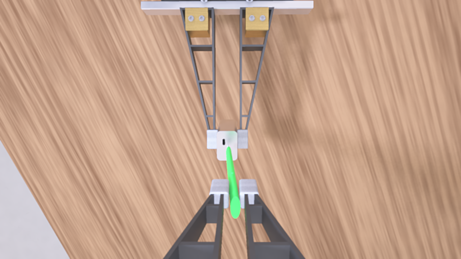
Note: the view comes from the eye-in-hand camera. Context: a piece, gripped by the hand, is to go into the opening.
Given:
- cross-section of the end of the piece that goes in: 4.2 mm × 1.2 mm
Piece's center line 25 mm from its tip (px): (229, 160)

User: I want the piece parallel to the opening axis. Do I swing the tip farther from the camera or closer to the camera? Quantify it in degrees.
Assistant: 2° farther

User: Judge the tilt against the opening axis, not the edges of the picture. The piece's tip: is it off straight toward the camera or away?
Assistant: Toward, by 2°.

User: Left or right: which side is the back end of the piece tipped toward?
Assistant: Right

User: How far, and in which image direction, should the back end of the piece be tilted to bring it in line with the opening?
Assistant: 4° to the left
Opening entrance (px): (223, 142)
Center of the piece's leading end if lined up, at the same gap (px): (223, 144)
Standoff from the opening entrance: 6.0 mm
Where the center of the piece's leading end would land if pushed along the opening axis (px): (228, 143)

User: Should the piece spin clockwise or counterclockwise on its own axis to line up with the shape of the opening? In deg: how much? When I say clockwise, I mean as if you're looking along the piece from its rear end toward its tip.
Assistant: Can't tell exactly from this view: somewhere between 12° clockwise and 31° counterclockwise. I'd look again from closer, or from another side.

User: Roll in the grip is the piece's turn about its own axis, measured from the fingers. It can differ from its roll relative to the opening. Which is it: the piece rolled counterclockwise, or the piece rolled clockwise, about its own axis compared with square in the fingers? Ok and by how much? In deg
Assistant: Hard to tell from this view: probably between 10° clockwise and 34° counterclockwise. A closer look or another angle would help.
